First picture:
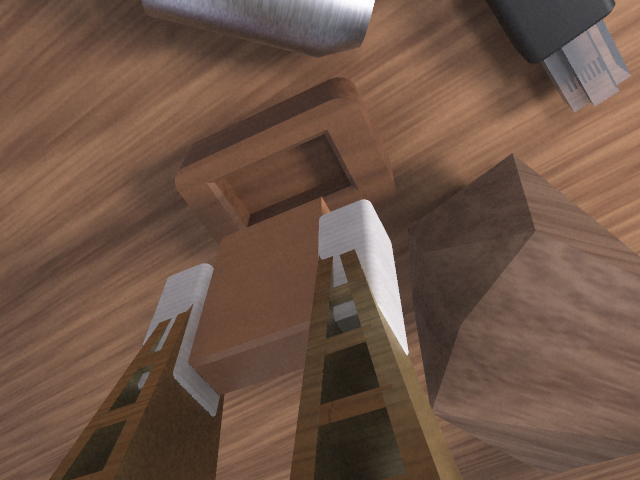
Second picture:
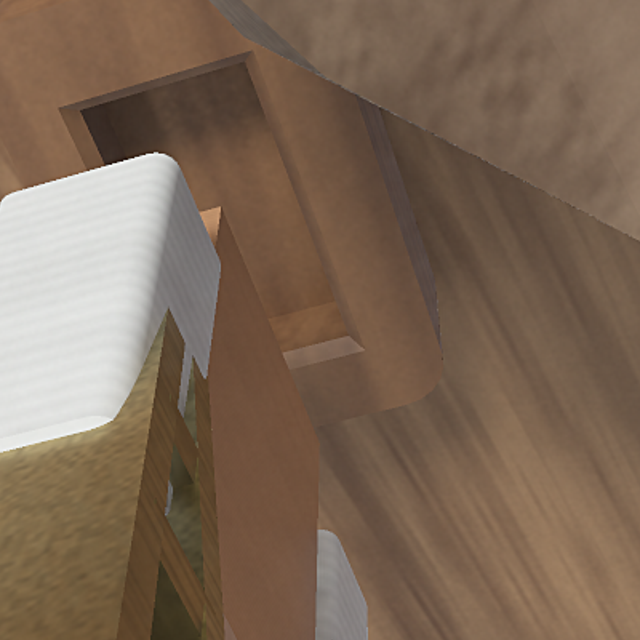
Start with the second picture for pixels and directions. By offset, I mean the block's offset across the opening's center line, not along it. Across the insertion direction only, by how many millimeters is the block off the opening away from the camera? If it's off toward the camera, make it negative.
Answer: -0.8 mm
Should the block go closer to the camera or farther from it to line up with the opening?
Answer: Farther
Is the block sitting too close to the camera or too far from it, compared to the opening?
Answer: Too close
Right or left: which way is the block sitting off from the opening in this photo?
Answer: right
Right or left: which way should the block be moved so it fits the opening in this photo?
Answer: left
